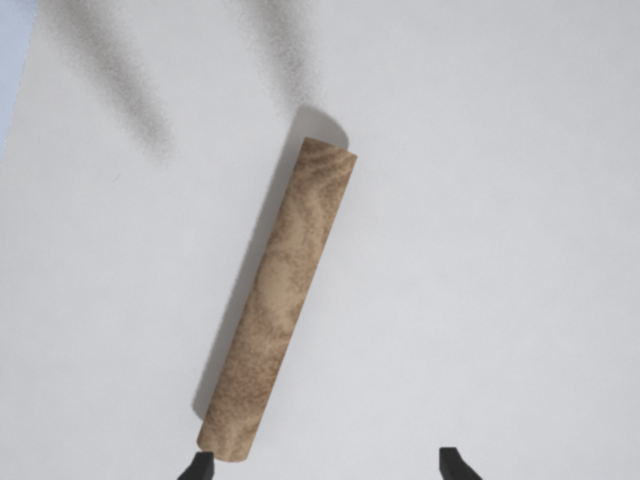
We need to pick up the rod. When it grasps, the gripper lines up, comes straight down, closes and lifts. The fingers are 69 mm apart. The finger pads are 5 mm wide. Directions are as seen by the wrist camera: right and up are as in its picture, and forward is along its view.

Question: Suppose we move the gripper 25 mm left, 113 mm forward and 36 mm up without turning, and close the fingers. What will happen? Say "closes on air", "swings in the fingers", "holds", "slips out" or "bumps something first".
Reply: slips out
